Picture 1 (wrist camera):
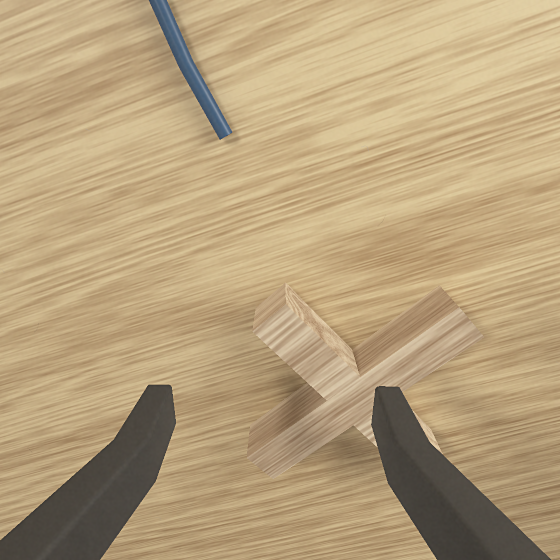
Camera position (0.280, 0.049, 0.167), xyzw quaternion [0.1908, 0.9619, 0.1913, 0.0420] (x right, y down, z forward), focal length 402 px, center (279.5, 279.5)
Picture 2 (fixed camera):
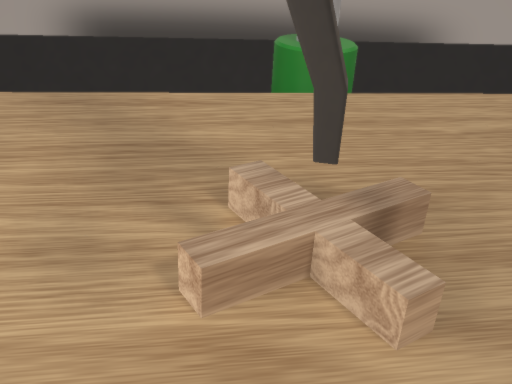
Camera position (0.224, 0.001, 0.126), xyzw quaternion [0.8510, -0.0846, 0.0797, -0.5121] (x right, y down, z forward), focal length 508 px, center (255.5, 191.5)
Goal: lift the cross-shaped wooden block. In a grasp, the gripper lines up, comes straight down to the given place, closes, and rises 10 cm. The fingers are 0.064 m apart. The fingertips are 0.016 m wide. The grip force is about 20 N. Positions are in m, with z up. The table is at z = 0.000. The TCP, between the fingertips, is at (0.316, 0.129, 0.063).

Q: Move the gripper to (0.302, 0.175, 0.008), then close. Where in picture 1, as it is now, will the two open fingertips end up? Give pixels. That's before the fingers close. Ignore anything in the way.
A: (274, 390) and (407, 391)

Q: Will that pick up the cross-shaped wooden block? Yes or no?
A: Yes

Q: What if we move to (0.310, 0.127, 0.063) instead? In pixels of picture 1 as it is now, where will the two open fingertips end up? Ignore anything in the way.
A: (189, 394) and (391, 395)

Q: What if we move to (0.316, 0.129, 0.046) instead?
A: (185, 373) and (363, 375)

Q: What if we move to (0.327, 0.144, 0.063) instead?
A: (167, 449) and (356, 451)

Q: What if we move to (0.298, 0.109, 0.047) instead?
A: (206, 312) and (398, 314)

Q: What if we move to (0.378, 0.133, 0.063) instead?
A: (24, 468) and (207, 470)

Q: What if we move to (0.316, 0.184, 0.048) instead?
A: (248, 482) and (406, 484)

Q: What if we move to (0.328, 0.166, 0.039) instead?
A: (207, 442) and (362, 443)

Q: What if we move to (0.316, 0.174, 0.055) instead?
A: (236, 480) and (405, 482)
